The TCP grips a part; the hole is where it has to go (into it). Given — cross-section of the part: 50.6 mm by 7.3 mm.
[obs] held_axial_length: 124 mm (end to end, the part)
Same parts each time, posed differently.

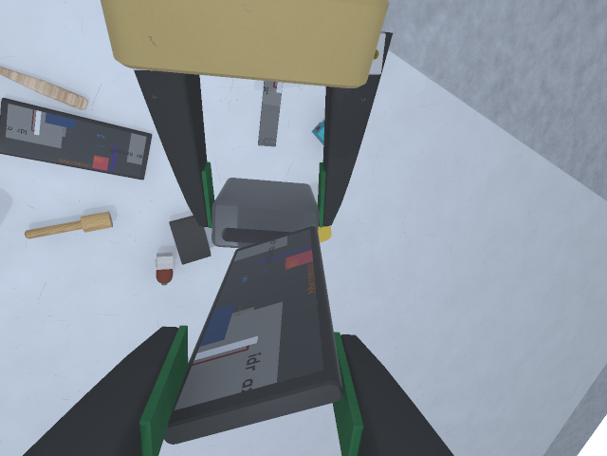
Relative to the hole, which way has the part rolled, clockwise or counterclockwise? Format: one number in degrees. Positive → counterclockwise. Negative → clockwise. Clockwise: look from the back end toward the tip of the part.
23
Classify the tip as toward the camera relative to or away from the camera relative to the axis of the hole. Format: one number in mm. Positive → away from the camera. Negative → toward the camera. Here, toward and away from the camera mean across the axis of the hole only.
0.0
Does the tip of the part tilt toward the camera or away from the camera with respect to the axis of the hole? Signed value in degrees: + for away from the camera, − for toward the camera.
1
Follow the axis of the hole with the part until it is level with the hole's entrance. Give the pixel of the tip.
[276, 237]

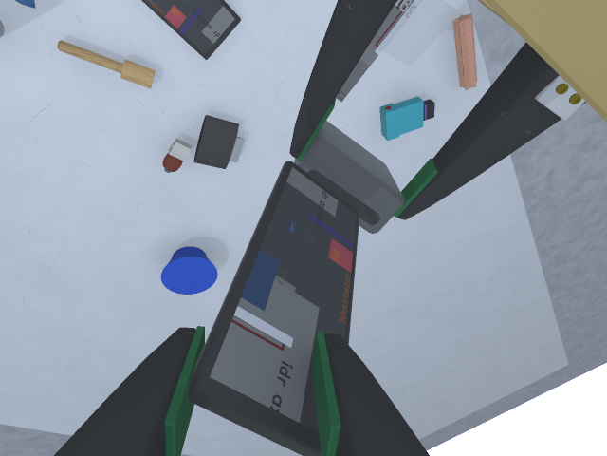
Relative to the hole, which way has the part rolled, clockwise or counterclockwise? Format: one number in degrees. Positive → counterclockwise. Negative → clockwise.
-2
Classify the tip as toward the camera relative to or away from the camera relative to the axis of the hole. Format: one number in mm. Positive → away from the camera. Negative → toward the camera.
-10.9
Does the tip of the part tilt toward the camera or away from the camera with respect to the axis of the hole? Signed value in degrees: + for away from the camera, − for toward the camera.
-10
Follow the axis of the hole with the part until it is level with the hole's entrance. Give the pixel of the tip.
[322, 183]

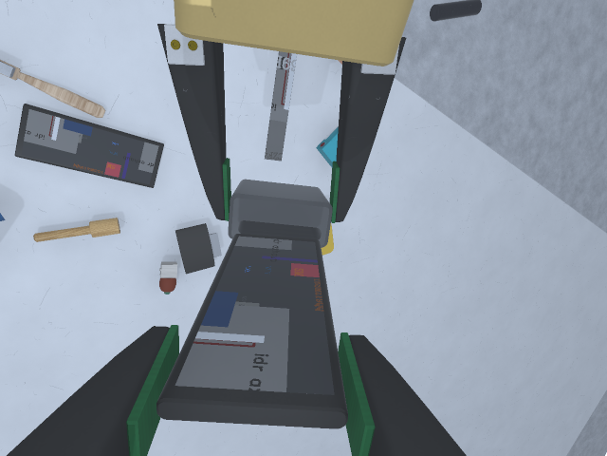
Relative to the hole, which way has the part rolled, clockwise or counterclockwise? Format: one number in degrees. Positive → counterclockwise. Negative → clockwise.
2
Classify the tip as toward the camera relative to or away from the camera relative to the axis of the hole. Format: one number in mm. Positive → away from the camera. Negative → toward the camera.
1.8
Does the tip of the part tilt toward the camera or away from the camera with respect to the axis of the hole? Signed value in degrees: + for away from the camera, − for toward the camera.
-3
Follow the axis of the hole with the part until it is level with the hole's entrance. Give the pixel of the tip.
[277, 233]

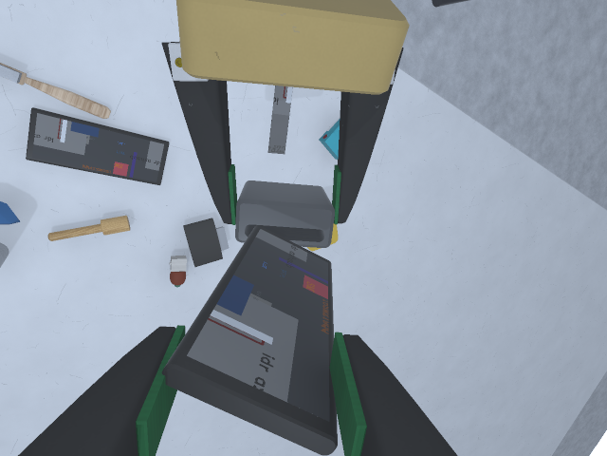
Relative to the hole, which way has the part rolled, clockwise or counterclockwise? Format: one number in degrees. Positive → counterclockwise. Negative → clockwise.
-22
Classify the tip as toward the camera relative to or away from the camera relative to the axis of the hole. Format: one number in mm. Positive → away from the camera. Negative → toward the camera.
0.4
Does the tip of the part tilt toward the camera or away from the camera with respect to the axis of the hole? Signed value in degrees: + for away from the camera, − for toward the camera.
2
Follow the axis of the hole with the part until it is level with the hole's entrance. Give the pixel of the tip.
[290, 233]

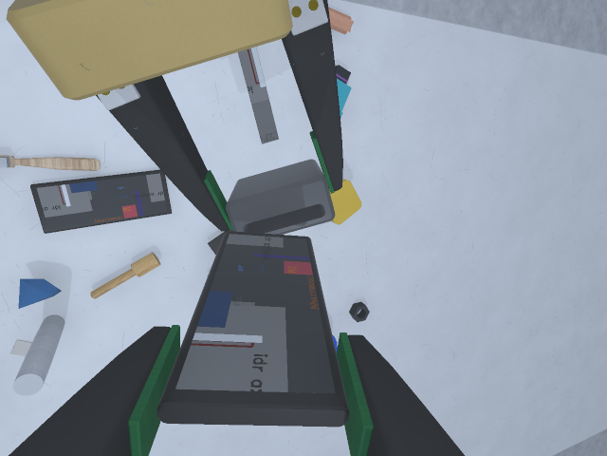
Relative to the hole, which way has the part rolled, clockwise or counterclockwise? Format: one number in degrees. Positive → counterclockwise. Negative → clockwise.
-21
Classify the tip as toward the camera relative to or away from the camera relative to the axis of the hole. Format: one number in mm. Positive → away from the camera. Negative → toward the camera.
6.4
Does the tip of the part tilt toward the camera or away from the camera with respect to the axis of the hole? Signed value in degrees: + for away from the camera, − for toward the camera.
0
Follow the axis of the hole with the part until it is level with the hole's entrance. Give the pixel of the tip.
[268, 230]

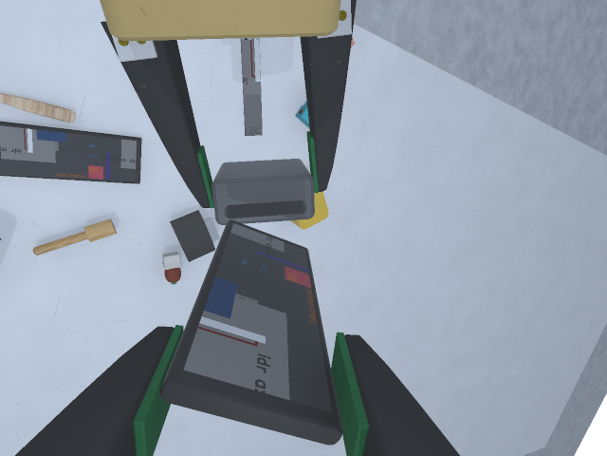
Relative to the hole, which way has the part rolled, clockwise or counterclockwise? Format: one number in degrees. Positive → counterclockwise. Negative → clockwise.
-25
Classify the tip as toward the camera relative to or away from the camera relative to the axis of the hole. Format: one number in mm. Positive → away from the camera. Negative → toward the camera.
10.4
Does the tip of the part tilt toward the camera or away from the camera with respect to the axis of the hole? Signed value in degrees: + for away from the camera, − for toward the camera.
0
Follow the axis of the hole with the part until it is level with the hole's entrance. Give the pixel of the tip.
[266, 224]

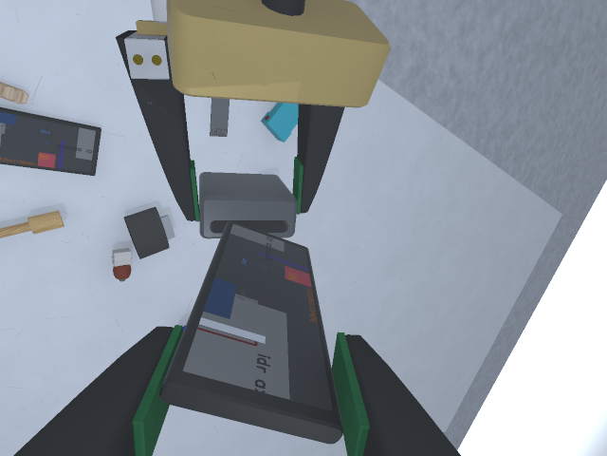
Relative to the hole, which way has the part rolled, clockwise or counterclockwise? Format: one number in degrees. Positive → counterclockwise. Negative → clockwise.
-17
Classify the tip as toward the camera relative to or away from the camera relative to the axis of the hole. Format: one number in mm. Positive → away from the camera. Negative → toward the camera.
-3.1
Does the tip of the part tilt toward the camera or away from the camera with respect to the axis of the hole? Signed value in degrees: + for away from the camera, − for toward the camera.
6
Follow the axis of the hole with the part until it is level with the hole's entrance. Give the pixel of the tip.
[259, 218]

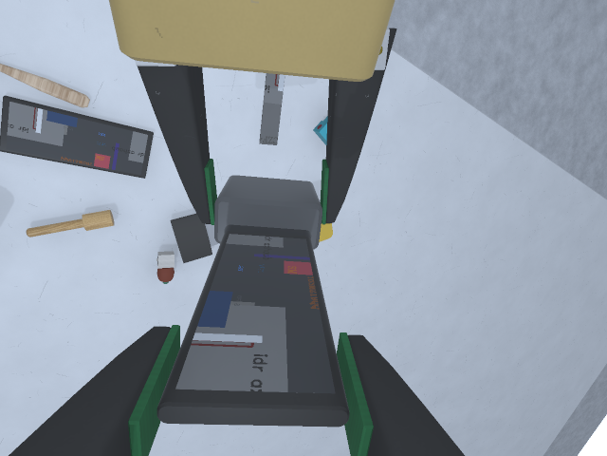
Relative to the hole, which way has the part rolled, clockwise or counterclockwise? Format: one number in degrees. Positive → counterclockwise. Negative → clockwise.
0
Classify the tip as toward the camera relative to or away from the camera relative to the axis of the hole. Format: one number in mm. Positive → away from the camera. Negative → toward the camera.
0.0
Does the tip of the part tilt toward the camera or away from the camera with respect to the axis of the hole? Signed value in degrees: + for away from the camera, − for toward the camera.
0
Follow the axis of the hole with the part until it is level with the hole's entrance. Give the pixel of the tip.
[268, 234]
